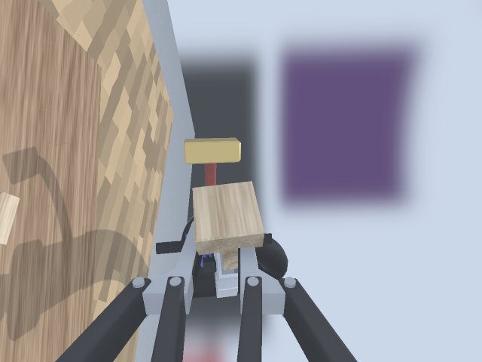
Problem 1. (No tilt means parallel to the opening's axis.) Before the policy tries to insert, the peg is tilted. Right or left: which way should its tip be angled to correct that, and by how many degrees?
Left, 5 degrees
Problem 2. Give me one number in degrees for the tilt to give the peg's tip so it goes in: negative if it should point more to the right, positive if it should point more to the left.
+5°
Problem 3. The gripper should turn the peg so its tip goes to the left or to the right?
So the tip goes to the left.
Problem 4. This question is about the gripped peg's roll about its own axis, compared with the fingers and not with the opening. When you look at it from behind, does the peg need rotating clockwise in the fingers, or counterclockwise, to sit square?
clockwise
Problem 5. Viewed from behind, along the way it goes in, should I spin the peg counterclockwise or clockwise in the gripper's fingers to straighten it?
clockwise
